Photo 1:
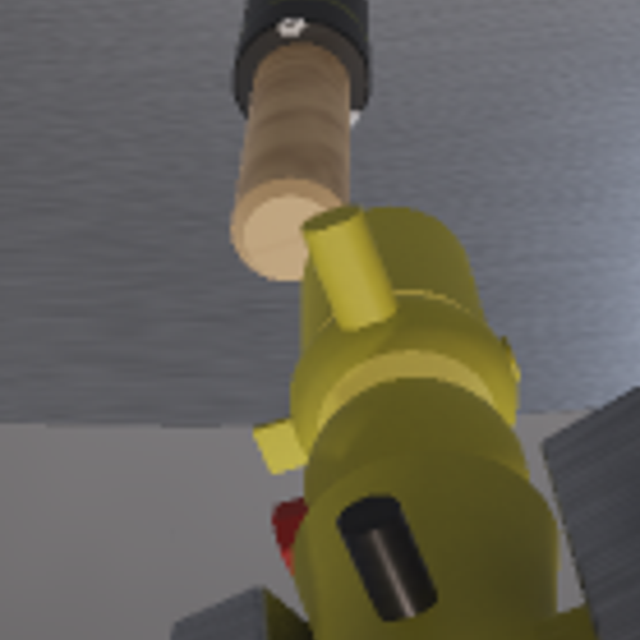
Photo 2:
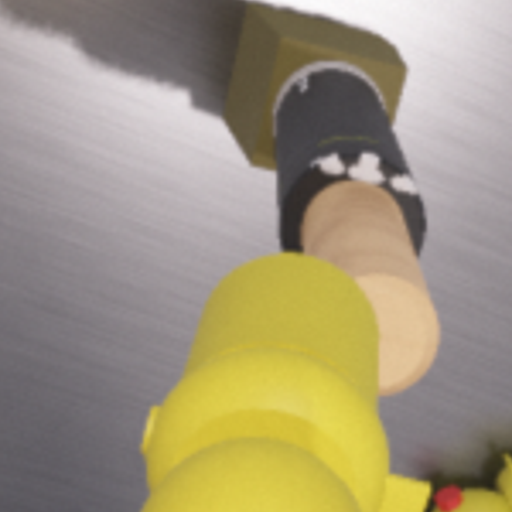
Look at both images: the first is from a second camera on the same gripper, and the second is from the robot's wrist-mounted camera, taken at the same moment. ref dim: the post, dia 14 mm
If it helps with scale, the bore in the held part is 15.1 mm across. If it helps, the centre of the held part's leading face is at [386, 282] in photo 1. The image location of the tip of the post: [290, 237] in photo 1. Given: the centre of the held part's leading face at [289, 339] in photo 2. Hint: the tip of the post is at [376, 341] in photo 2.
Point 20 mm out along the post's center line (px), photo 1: [283, 327]
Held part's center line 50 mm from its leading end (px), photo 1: [423, 540]
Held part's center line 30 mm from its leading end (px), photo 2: [264, 482]
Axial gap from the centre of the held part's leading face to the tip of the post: 13 mm
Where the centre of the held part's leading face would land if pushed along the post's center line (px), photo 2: [287, 299]
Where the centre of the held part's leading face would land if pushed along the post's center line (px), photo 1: [383, 226]

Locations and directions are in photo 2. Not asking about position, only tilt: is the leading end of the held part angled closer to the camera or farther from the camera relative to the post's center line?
Closer

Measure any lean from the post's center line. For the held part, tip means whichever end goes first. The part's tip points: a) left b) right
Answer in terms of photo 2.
b

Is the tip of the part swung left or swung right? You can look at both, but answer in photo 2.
It's swung right.

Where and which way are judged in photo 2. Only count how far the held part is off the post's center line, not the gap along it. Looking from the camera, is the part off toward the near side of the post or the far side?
Near side

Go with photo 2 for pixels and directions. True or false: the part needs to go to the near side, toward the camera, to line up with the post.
False

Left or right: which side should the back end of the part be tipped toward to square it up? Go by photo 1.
Left

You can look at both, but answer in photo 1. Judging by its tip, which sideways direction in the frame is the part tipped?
Left

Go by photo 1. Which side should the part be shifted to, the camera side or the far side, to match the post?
The far side, 1 mm.

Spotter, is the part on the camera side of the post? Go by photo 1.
Yes
